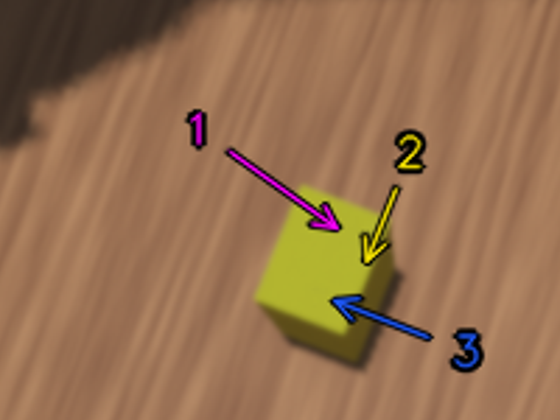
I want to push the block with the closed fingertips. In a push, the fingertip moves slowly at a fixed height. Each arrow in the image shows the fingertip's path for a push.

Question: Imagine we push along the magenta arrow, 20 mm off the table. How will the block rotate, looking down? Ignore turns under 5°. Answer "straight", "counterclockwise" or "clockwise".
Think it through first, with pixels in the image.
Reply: The push goes from [229, 151] to [336, 227].
In the image, it goes mostly right.
The center of mass is at [331, 281].
The push's line passes above the center of mass.
Pushing right, above the center of mass, turns it clockwise.
Answer: clockwise
